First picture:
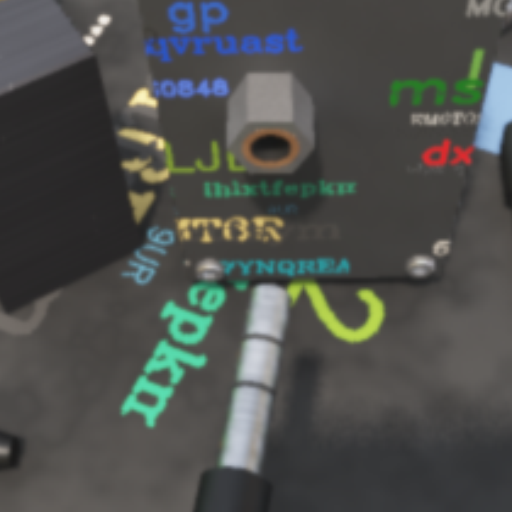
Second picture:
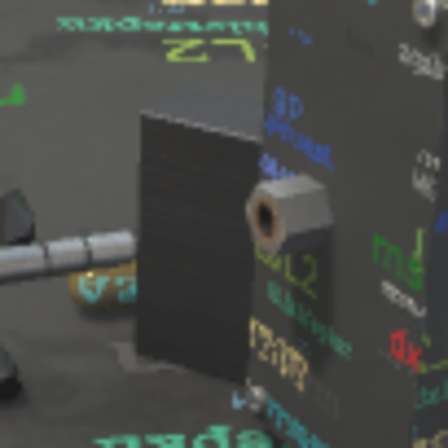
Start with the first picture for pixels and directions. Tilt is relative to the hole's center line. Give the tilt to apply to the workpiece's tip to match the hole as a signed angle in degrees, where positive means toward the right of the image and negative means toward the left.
-10°

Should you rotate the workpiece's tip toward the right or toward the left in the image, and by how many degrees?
Toward the left, 10°
